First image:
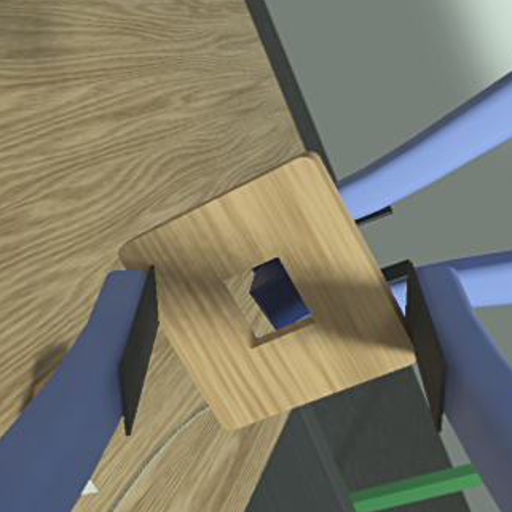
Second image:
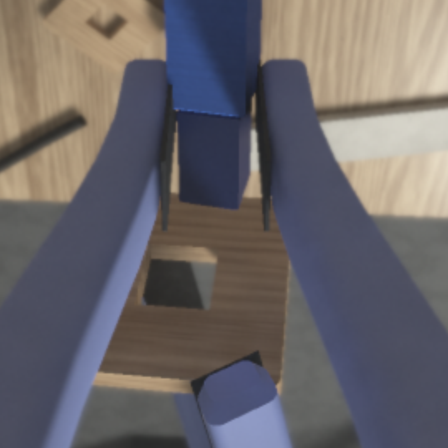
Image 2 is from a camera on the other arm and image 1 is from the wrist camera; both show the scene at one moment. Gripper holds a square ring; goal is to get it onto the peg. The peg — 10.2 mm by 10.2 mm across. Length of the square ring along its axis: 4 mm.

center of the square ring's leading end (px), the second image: (177, 275)
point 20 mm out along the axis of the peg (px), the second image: (215, 281)
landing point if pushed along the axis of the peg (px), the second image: (175, 195)
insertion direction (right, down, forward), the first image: [0.06, -0.23, 0.97]
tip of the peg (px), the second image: (215, 192)

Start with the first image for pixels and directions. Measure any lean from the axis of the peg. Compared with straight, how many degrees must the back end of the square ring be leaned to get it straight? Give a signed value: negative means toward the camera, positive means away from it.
-9°

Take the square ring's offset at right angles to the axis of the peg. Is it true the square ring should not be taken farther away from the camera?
No

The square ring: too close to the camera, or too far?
Too close

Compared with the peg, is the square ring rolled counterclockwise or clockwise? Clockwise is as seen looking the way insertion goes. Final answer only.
clockwise
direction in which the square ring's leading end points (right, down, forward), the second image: [-0.06, -0.78, -0.62]
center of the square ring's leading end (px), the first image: (270, 293)
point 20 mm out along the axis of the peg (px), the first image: (278, 334)
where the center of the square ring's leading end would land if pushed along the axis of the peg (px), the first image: (276, 268)
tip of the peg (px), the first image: (284, 301)

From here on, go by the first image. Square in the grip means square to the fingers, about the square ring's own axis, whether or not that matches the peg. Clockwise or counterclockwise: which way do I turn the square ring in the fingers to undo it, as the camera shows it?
clockwise
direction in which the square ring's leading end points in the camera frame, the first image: [0.23, -0.34, 0.91]

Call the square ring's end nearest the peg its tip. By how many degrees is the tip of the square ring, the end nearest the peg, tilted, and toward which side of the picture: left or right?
9° to the right

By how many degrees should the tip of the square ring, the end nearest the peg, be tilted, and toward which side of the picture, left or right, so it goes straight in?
9° to the left
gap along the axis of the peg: 18 mm

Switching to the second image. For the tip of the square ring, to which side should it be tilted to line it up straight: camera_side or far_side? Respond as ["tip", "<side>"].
["tip", "far_side"]

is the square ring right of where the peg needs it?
no
